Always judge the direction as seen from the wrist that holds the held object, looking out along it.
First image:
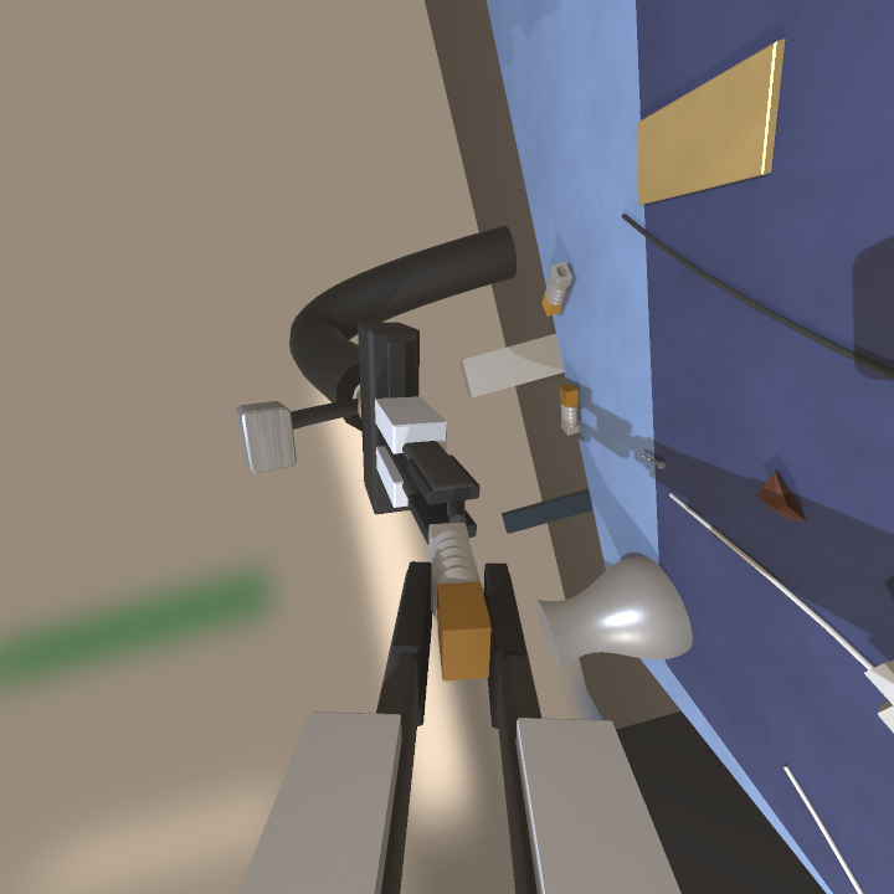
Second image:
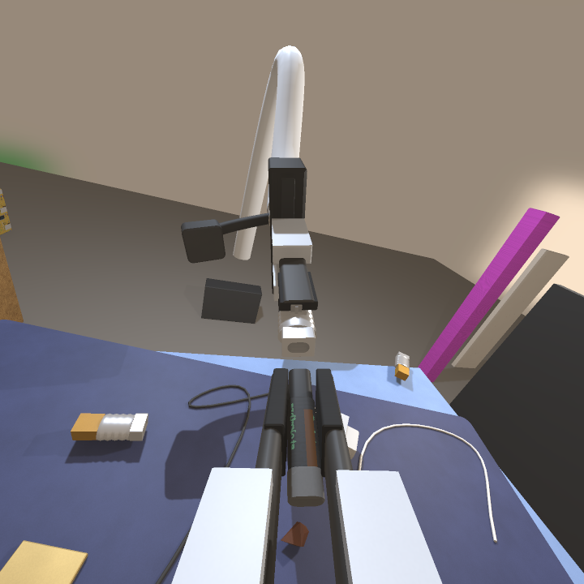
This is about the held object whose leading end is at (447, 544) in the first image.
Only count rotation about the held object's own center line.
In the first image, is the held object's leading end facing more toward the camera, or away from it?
Away
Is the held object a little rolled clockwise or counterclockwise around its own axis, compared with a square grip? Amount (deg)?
0 degrees
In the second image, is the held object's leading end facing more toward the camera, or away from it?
Toward
